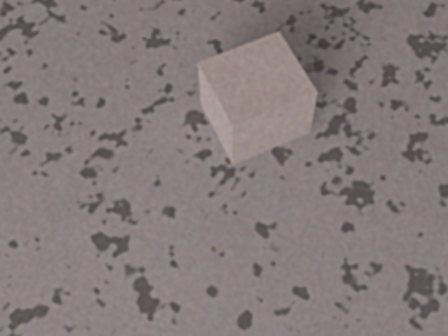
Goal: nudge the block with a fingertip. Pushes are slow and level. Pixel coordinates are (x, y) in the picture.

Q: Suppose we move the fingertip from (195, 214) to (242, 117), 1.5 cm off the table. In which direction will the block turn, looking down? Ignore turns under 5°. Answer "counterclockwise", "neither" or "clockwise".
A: neither
